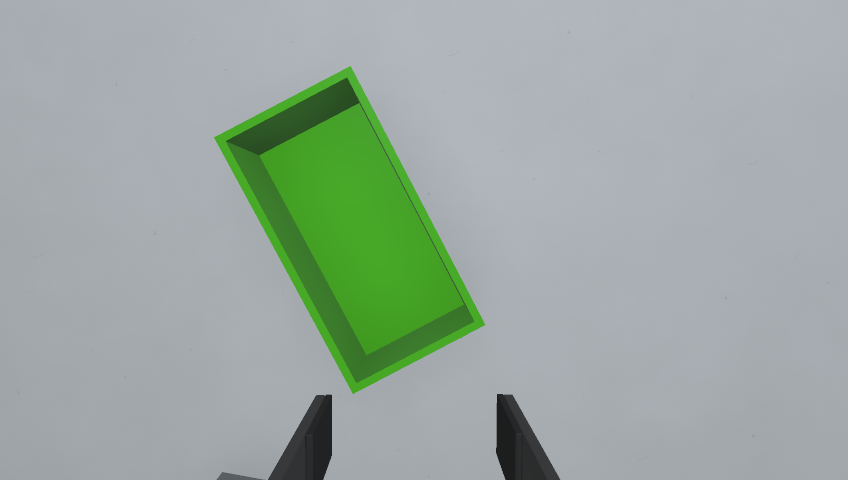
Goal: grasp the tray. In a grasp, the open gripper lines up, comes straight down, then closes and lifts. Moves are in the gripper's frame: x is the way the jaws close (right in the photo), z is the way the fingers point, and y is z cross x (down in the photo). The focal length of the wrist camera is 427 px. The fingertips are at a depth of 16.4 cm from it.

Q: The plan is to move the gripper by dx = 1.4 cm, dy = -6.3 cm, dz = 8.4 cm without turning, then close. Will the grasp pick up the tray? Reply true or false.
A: true

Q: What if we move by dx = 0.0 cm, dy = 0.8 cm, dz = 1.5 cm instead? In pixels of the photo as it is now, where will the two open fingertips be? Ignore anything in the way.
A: (339, 425) and (489, 424)

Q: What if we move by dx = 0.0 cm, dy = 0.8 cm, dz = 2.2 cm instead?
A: (342, 417) and (486, 417)

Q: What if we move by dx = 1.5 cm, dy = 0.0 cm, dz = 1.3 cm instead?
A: (375, 408) and (526, 408)
